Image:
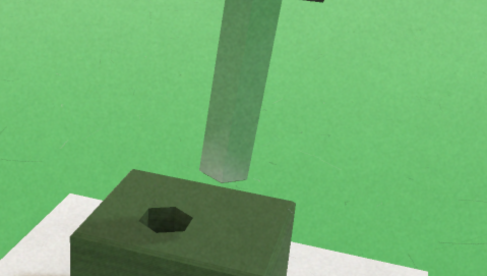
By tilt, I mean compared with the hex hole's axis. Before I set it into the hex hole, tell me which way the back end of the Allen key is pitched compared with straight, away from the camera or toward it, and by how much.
Toward the camera by 8°

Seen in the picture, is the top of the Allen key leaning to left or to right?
right

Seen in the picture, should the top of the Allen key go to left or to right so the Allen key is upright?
left

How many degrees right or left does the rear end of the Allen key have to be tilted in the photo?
4° left.

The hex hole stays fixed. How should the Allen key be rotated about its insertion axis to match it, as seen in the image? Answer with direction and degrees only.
clockwise 10 degrees

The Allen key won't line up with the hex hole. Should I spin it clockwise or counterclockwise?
Spin it 10° clockwise.

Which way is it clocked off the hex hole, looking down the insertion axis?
Counterclockwise

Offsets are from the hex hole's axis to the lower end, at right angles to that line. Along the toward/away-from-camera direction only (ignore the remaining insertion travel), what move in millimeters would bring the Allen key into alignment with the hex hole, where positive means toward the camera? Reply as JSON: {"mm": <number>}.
{"mm": -3.1}

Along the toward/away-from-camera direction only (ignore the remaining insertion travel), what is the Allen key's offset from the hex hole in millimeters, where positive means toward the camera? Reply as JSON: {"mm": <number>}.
{"mm": 3.1}

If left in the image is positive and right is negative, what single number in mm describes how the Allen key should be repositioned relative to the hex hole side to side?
+9.8 mm

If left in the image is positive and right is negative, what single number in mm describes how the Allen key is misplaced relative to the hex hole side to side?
-9.8 mm

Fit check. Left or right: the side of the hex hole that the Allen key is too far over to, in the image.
Right
